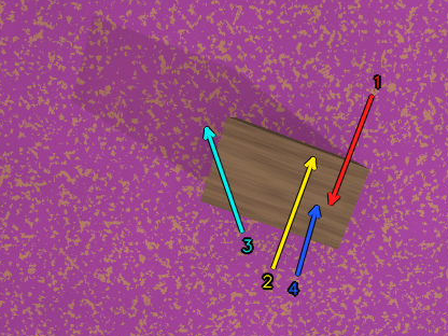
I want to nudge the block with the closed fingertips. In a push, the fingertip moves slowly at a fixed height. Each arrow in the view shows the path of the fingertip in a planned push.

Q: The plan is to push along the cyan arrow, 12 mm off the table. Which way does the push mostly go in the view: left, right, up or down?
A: up

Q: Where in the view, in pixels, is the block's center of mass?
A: (285, 180)

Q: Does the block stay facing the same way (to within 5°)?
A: No.
